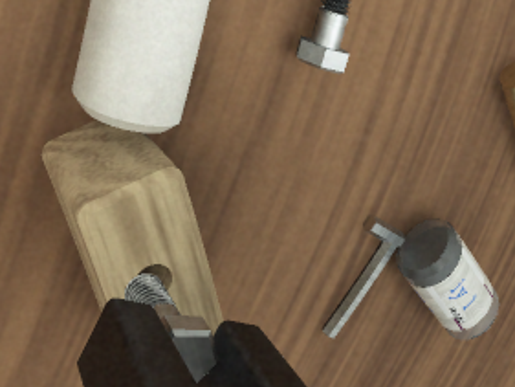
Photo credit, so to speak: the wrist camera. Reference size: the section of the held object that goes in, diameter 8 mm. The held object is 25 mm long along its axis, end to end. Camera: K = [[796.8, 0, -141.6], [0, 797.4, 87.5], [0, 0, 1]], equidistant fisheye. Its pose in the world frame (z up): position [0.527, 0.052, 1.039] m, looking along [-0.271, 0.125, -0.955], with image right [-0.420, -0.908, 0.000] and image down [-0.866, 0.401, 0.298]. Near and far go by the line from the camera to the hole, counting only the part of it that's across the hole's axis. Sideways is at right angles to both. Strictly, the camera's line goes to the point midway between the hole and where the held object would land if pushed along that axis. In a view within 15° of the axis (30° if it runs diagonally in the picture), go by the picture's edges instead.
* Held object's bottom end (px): (142, 290)
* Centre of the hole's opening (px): (152, 282)
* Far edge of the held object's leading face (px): (150, 303)
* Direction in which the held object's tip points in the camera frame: [0.03, -0.27, 0.96]
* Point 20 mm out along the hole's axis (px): (185, 336)
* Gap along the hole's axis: 10.9 mm
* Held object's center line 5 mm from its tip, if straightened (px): (150, 303)
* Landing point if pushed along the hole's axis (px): (126, 262)
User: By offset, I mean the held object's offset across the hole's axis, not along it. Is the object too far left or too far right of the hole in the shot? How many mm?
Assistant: Left, 2.5 mm
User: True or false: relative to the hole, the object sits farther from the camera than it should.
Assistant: False
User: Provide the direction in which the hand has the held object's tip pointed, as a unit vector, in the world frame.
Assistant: [-0.04, -0.02, -1.00]
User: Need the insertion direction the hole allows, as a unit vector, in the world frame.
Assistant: [0.00, 0.00, -1.00]
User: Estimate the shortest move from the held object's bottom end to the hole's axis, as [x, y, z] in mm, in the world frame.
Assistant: [-7.5, -3.9, 0.0]
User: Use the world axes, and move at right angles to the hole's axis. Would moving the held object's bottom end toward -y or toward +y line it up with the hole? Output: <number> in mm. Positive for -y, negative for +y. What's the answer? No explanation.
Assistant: 3.9
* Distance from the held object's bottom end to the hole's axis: 8.5 mm
